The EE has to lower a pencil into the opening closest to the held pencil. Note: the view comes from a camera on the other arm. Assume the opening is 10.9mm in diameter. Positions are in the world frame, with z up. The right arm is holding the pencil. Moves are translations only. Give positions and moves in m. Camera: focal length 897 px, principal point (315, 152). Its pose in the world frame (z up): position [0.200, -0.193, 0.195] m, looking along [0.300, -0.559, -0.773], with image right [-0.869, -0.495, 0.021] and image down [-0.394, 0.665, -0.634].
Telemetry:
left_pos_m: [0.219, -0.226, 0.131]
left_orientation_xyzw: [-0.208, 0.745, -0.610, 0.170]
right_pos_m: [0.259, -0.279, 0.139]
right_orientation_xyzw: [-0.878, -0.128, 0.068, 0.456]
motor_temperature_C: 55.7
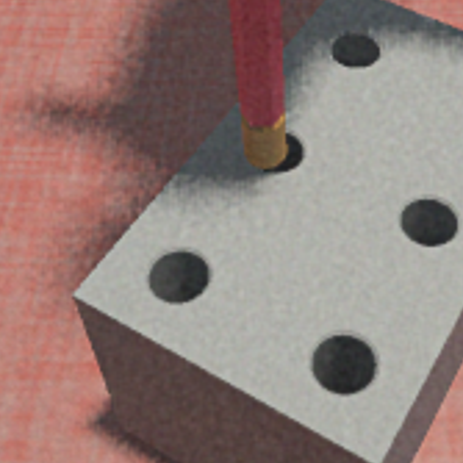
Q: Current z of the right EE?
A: 0.139 m

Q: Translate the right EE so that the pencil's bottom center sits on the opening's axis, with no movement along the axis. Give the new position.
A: [0.259, -0.282, 0.139]
